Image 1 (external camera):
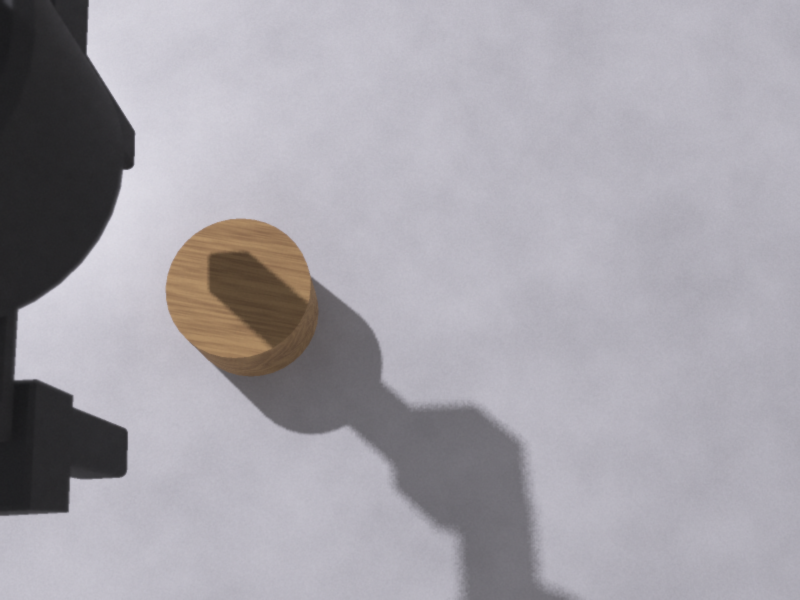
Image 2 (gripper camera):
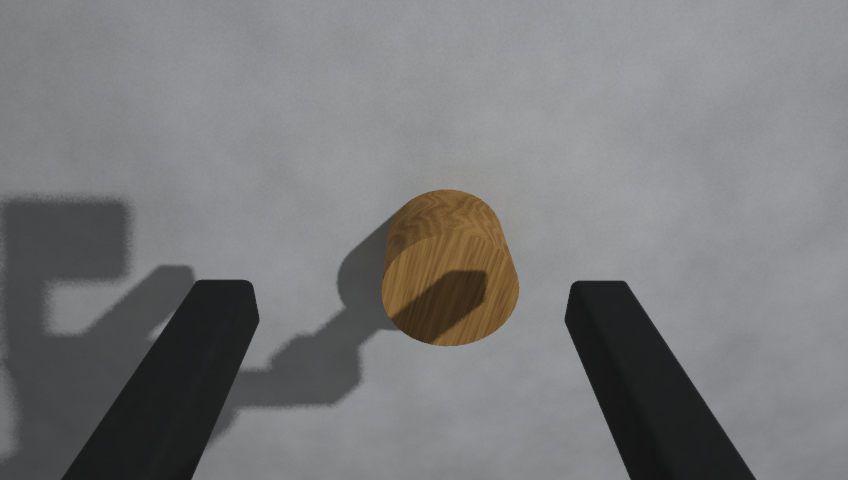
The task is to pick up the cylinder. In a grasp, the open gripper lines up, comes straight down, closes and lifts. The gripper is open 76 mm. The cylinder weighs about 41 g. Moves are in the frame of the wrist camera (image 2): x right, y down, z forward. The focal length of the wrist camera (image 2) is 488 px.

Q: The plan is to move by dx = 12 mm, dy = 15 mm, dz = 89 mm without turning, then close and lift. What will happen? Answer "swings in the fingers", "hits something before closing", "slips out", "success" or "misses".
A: slips out
